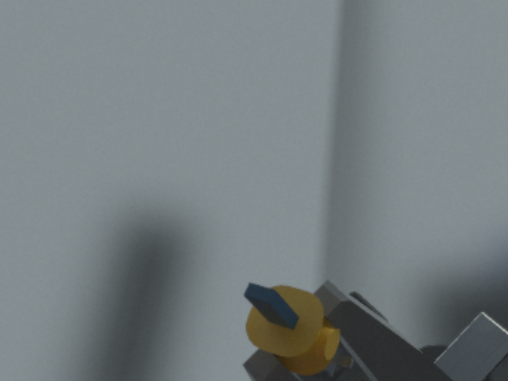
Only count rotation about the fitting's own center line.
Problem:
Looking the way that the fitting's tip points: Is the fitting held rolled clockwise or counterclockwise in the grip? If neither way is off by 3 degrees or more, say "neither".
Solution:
clockwise
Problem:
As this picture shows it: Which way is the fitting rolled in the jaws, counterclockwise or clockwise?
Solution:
counterclockwise
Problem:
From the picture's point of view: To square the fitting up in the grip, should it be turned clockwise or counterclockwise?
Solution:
clockwise
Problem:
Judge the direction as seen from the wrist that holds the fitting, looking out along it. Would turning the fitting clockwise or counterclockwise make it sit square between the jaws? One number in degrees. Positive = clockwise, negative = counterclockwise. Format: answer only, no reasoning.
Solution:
-25
